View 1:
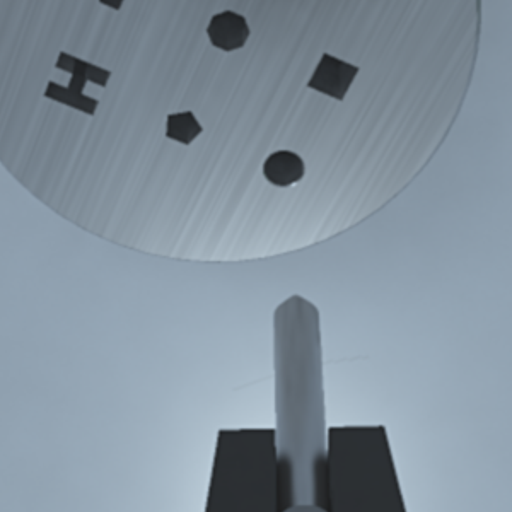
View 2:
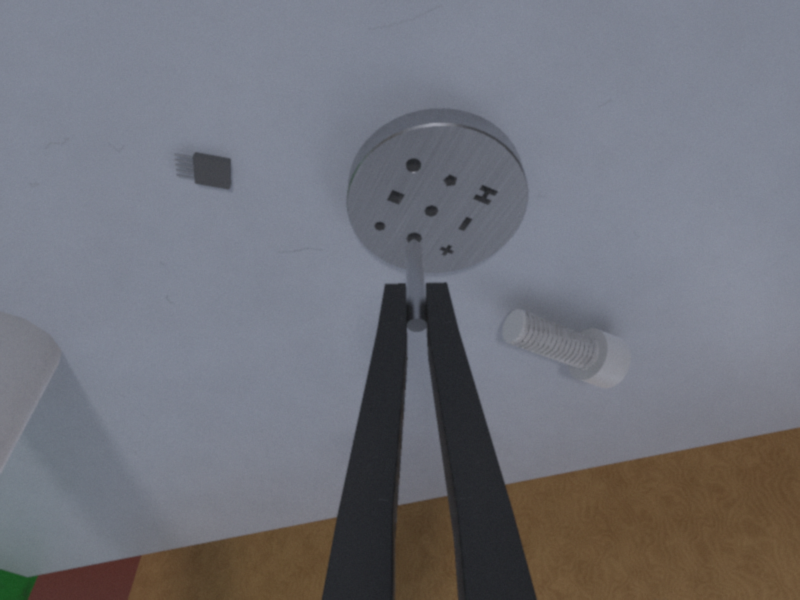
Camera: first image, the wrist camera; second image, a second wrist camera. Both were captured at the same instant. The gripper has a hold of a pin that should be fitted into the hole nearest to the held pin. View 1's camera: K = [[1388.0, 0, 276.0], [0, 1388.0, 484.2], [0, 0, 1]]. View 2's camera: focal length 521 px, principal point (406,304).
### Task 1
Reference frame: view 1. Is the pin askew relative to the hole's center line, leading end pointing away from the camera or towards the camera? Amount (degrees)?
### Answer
Towards, 2°
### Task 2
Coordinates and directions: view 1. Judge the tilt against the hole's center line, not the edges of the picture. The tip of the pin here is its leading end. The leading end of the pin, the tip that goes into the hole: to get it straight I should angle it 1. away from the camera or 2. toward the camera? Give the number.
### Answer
1
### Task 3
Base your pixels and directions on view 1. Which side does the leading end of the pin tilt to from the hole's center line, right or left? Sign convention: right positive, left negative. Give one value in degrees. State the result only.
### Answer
0
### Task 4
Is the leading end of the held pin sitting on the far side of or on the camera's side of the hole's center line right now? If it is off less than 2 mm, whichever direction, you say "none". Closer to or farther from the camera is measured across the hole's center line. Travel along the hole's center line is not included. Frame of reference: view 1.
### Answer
Camera's side
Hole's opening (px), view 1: (283,169)
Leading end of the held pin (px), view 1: (295,300)
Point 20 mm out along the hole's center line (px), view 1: (285,240)
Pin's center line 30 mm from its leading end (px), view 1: (301,457)
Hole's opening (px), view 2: (413,165)
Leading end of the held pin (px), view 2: (413,241)
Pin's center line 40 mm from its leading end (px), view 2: (416,324)
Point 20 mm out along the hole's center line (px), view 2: (414,194)
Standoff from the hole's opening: 41.6 mm
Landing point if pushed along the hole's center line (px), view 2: (411,175)
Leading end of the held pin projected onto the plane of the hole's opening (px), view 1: (289,141)
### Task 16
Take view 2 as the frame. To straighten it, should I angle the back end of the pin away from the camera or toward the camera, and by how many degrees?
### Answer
Away from the camera, 2 degrees
